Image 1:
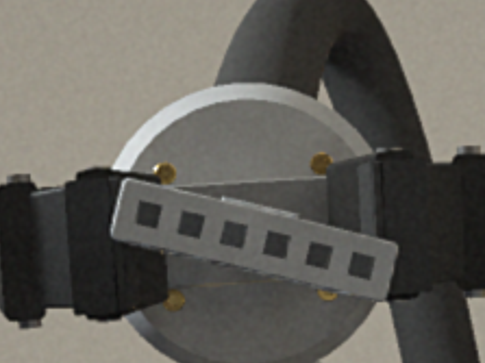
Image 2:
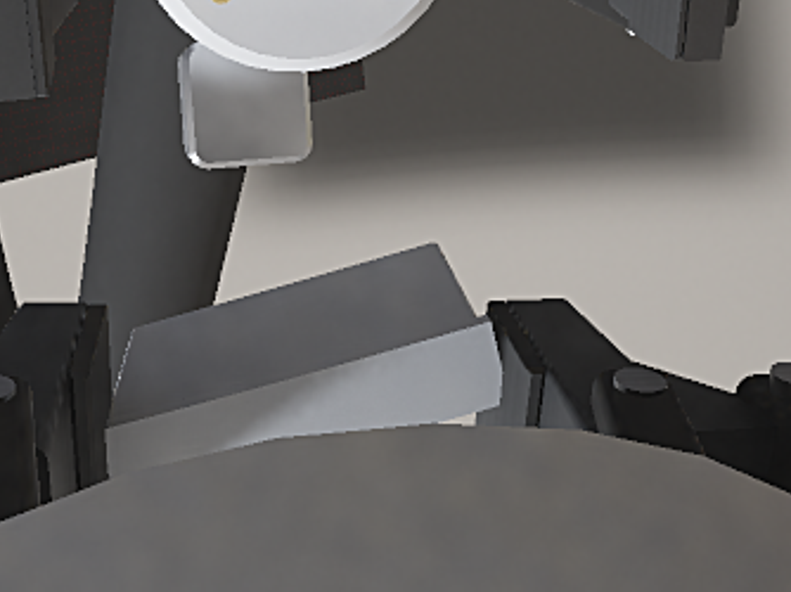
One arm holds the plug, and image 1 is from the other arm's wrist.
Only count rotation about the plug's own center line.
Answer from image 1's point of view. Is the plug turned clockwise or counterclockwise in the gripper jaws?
Clockwise
